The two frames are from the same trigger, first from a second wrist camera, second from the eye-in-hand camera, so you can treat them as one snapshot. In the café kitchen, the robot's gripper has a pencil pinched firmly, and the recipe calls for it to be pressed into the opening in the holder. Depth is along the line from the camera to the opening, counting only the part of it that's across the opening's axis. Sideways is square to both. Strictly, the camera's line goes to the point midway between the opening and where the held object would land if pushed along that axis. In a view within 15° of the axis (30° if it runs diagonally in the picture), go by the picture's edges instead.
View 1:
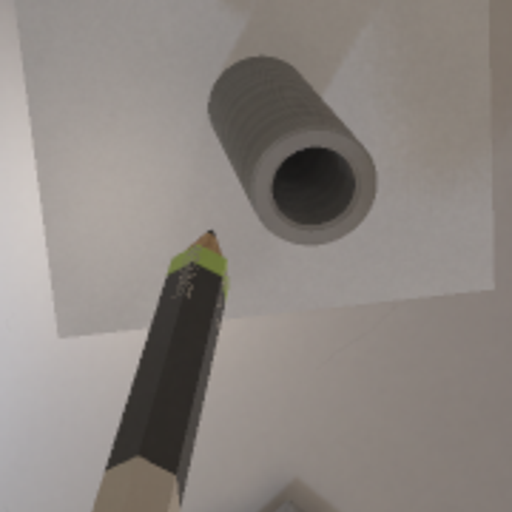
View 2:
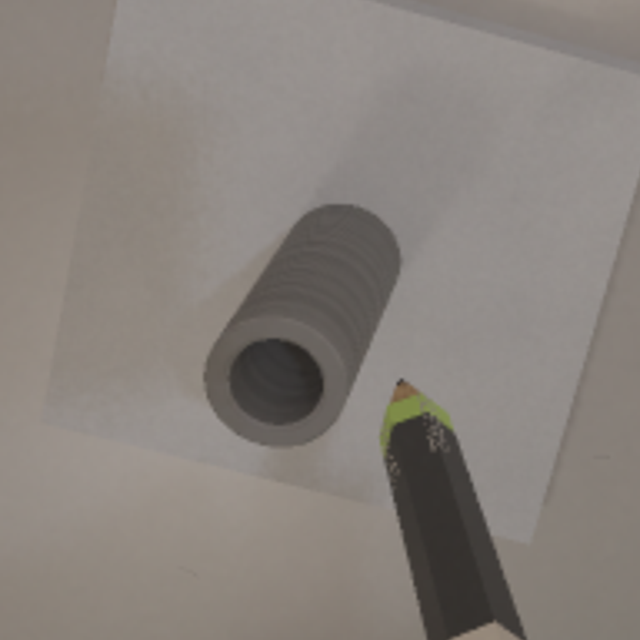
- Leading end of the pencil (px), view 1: [211, 232]
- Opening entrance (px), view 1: [314, 188]
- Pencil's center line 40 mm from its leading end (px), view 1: [156, 436]
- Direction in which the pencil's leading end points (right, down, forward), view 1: [0.26, -0.37, 0.89]
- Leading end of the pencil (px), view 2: [401, 382]
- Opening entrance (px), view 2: [274, 384]
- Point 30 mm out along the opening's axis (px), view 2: [187, 546]
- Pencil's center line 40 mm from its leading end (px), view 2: [466, 605]
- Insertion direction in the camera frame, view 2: [0.00, -0.28, 0.96]
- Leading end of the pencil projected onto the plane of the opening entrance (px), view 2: [401, 381]
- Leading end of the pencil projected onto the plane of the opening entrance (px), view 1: [210, 231]

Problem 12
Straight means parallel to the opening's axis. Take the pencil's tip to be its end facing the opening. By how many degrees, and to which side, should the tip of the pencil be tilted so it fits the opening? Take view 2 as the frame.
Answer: 14.6° to the right

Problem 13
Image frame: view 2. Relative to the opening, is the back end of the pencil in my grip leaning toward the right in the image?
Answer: Yes

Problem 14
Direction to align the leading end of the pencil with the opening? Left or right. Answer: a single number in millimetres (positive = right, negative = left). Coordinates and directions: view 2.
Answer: -11.8
